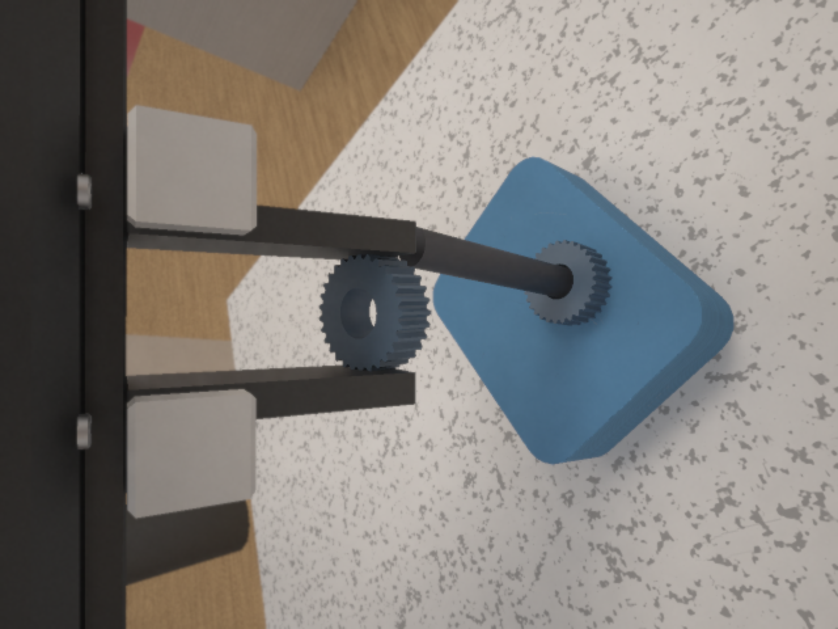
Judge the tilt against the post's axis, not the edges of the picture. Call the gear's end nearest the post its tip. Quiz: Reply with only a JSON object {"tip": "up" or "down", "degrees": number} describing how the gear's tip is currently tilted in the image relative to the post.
{"tip": "up", "degrees": 5}

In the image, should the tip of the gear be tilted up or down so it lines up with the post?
down

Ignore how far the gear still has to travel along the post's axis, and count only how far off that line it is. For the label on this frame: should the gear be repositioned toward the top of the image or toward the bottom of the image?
Top

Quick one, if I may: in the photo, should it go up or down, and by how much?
Up, 15 mm

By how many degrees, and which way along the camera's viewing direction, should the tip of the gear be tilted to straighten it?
10° toward the camera
